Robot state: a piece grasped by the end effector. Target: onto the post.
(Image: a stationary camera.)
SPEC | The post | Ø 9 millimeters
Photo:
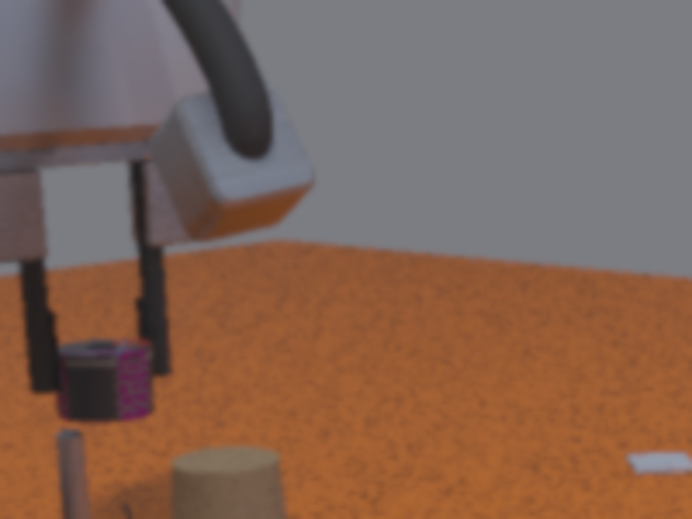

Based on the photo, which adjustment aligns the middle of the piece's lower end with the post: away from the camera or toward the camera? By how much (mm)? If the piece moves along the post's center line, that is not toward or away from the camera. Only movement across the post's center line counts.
Can't tell exactly from this view: somewhere between 17 mm toward and 4 mm away. I'd look again from closer, or from another side.
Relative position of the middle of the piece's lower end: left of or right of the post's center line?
Right
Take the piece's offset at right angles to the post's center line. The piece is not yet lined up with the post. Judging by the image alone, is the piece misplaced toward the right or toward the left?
Toward the right
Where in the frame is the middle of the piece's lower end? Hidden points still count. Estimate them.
x=106, y=413
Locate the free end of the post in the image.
x=69, y=431
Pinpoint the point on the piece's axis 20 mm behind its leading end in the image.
x=102, y=351
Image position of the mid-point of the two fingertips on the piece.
x=102, y=383
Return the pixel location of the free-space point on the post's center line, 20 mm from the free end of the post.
x=63, y=368
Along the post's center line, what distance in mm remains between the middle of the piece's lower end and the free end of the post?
4 mm
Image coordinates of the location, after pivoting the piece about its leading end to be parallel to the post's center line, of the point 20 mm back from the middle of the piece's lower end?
x=101, y=351
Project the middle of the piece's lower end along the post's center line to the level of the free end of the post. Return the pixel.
x=107, y=424
